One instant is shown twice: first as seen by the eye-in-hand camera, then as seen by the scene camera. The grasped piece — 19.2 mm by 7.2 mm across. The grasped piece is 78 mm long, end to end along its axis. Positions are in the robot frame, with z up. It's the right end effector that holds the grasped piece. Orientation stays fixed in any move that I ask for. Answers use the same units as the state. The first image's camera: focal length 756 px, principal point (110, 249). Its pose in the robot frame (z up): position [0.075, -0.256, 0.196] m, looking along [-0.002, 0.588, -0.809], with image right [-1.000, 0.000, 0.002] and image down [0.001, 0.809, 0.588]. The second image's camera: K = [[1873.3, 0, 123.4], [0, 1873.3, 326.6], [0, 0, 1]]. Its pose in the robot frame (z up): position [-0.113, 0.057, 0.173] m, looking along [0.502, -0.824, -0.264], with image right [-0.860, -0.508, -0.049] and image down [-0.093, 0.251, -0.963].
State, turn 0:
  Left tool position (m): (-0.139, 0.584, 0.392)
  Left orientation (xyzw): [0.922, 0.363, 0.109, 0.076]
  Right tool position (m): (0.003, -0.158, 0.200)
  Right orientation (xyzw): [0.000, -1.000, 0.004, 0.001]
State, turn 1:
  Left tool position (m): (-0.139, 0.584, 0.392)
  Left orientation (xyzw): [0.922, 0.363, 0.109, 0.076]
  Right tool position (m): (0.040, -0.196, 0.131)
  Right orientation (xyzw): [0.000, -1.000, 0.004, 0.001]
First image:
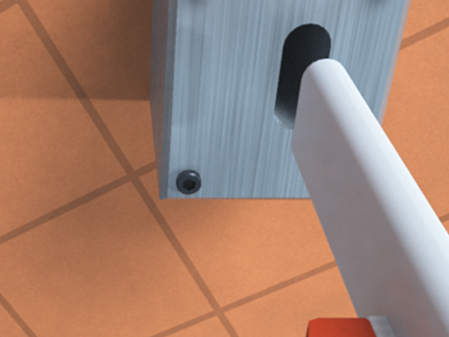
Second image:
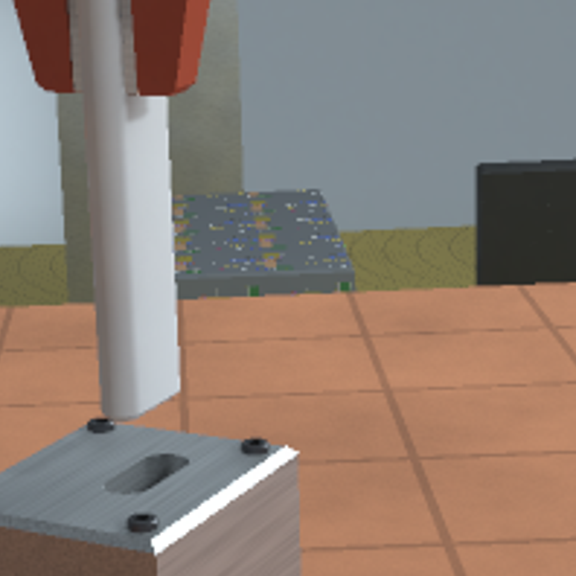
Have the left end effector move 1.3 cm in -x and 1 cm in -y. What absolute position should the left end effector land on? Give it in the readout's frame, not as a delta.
(-0.152, 0.574, 0.392)
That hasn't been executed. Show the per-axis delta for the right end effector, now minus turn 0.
(0.037, -0.038, -0.069)
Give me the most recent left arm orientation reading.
[0.922, 0.363, 0.109, 0.076]
